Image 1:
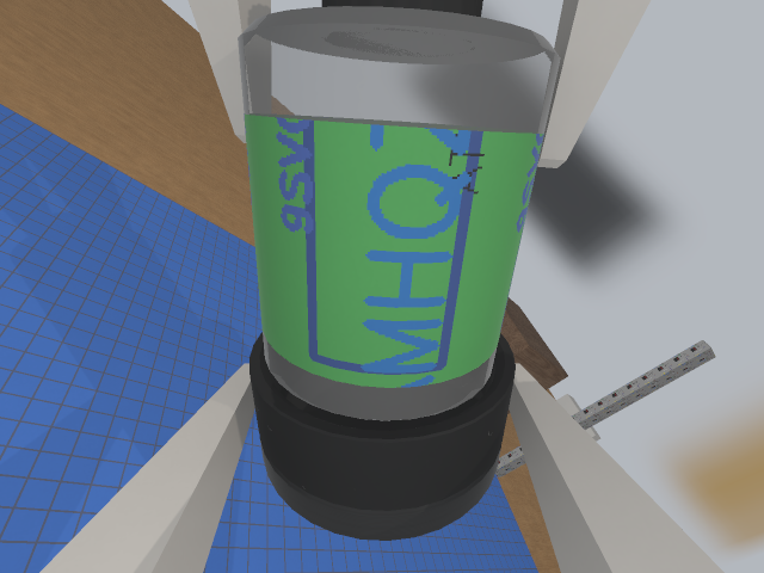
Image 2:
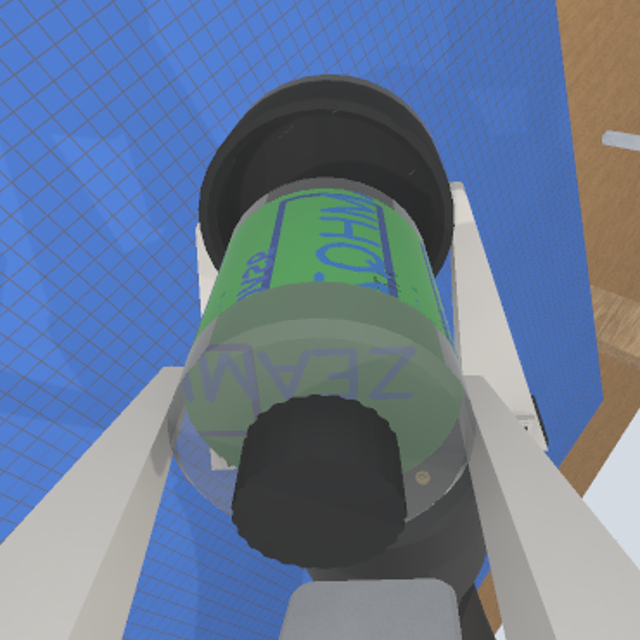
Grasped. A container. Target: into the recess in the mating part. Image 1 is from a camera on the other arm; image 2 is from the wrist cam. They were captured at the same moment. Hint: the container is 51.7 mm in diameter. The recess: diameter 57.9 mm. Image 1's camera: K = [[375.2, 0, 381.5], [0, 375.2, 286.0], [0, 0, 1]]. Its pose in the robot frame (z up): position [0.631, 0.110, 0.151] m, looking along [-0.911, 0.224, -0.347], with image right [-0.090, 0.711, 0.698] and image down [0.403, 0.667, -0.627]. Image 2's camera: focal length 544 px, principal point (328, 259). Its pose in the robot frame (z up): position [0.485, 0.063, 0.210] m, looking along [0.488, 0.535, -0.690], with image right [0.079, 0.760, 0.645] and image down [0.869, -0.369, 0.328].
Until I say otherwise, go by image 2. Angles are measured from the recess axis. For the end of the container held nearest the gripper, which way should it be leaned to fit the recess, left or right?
left
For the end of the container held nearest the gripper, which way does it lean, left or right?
right
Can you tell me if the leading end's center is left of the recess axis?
no
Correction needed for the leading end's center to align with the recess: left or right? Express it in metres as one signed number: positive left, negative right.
0.0018
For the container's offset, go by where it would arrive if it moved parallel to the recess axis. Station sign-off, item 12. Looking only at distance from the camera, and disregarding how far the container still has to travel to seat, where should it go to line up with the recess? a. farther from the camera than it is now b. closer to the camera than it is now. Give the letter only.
b
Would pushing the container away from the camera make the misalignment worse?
Yes
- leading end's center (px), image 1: (379, 345)
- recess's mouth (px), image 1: (382, 341)
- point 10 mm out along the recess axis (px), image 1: (383, 307)
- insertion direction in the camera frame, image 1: [-0.01, 0.91, 0.41]
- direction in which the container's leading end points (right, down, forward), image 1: [-0.06, 0.91, 0.41]
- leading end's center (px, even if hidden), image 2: (326, 267)
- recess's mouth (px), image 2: (324, 228)
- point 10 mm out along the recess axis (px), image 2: (322, 246)
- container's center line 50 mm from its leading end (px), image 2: (322, 406)
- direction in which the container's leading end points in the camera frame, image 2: [0.01, -0.50, 0.87]
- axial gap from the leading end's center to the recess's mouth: 0.0046 m
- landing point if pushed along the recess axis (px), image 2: (327, 258)
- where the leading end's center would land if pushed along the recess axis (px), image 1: (379, 362)
